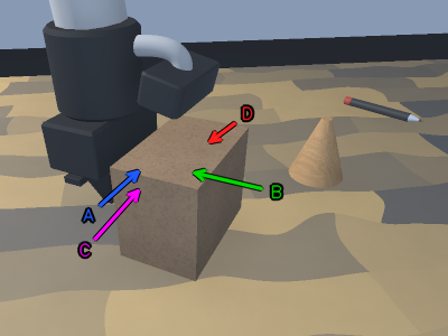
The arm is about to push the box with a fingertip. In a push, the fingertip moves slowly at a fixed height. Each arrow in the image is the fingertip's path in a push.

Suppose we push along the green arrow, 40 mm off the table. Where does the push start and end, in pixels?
From [261, 188] to [195, 172]

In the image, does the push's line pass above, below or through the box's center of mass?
Above it

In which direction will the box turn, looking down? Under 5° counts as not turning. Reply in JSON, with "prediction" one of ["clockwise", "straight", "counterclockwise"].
{"prediction": "counterclockwise"}
